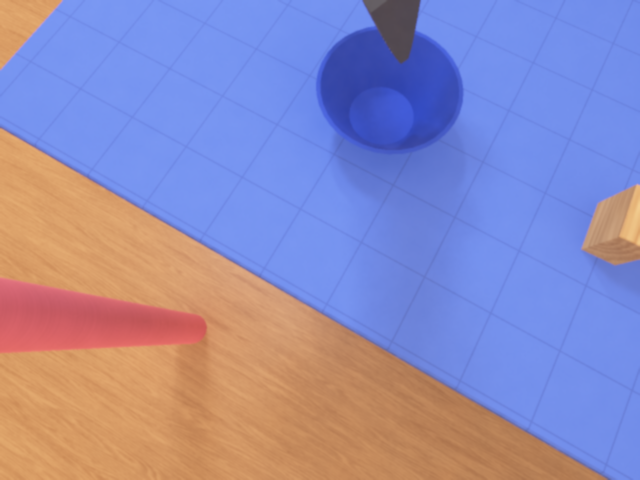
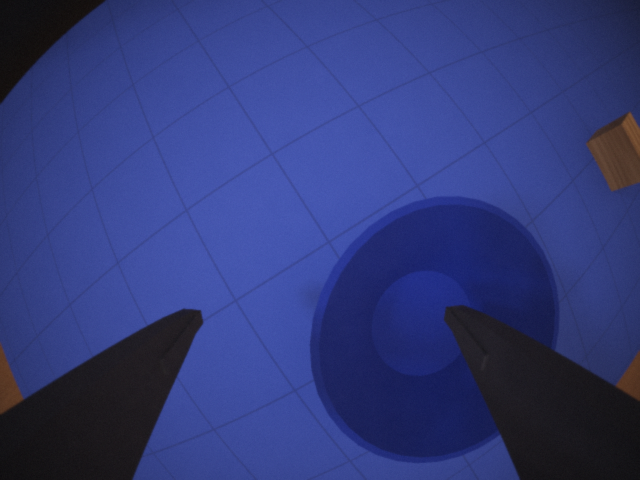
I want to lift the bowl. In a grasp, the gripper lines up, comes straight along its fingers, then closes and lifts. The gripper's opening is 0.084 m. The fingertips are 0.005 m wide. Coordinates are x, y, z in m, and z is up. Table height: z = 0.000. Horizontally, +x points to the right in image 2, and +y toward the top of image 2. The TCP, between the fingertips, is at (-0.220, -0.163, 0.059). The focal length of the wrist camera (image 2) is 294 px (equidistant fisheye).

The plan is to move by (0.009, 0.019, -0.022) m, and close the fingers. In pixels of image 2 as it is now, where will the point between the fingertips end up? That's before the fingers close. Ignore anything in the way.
(345, 263)

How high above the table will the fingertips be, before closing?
0.036 m

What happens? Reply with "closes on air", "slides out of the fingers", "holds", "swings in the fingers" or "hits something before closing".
swings in the fingers

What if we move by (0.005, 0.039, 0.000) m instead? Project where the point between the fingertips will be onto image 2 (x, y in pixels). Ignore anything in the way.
(338, 202)

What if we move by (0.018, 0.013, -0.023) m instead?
(366, 277)

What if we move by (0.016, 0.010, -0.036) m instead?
(359, 284)

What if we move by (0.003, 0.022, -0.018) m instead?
(330, 255)

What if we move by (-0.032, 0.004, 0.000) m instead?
(229, 304)

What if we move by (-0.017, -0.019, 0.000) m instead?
(273, 371)
